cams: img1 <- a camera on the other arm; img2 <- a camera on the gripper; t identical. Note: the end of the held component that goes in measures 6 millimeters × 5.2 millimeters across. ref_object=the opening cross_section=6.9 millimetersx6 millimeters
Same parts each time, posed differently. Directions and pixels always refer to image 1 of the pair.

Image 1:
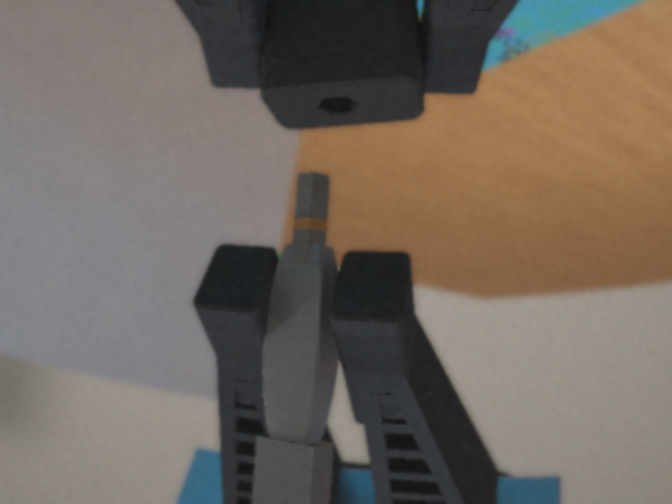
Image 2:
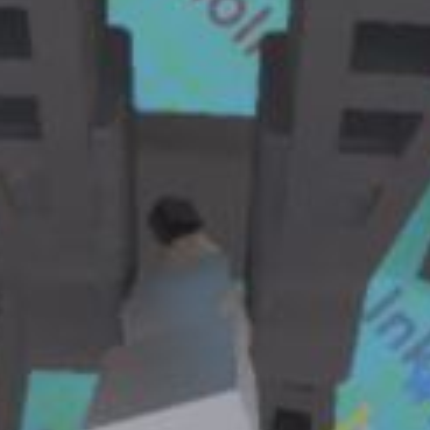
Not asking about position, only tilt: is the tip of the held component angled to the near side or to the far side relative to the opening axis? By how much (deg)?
Near side, 7°

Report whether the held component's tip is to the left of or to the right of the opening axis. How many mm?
Left, 3.8 mm

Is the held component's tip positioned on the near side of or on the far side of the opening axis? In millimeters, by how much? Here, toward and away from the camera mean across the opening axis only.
Far side, 0.6 mm

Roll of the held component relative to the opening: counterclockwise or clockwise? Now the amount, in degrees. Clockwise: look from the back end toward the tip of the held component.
Counterclockwise, 19°

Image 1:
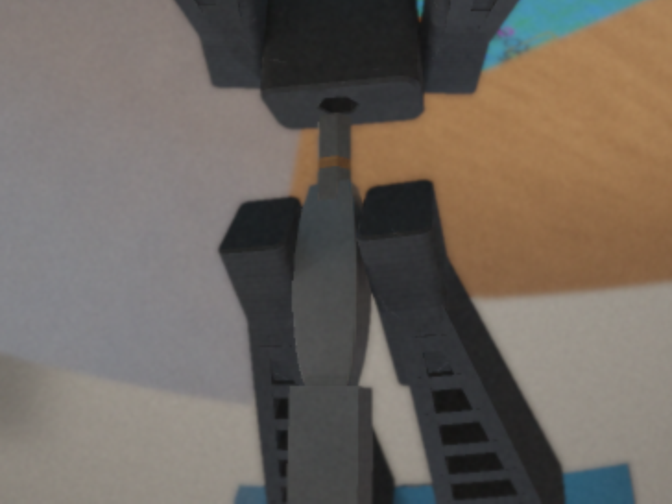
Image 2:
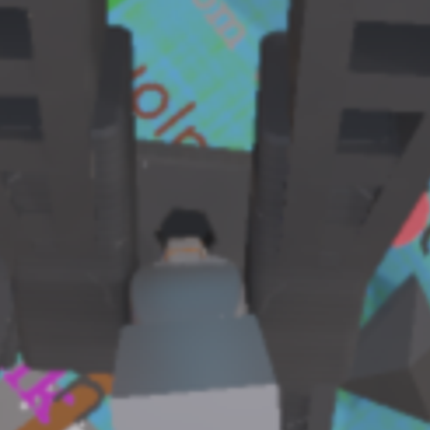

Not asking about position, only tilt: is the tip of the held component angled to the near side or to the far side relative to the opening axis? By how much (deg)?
0°

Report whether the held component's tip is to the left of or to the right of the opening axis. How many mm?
Left, 0.6 mm

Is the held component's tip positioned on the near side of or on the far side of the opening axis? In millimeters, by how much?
Near side, 2.0 mm

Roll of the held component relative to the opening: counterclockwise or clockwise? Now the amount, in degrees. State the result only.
Counterclockwise, 11°

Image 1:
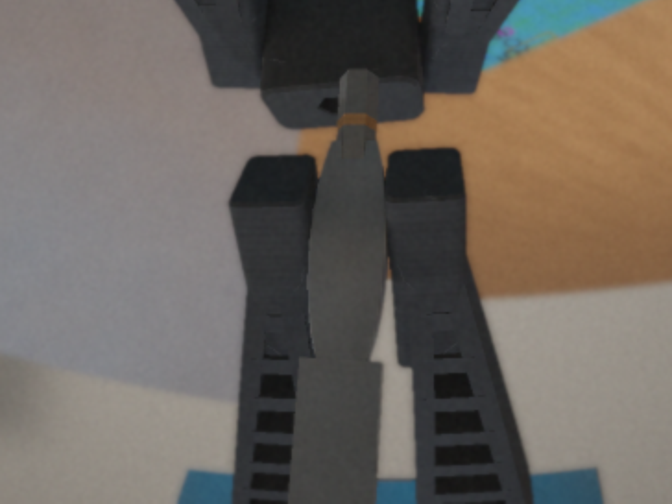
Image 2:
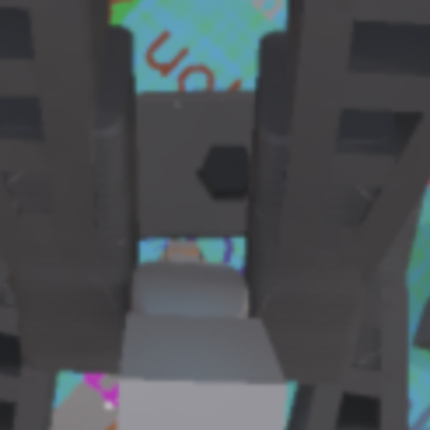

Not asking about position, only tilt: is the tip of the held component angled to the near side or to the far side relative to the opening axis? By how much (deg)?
Near side, 1°

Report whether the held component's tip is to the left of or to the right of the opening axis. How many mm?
Right, 3.4 mm

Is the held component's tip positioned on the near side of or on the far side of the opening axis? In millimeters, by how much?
Near side, 10.6 mm

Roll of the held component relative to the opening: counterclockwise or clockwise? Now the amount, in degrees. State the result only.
Clockwise, 4°
